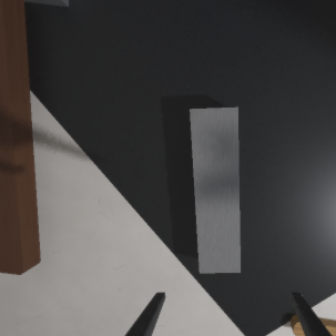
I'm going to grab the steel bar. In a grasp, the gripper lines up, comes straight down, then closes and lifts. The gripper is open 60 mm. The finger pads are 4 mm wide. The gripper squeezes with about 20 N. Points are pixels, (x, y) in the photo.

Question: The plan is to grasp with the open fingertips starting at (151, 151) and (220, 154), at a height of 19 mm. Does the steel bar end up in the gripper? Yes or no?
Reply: No
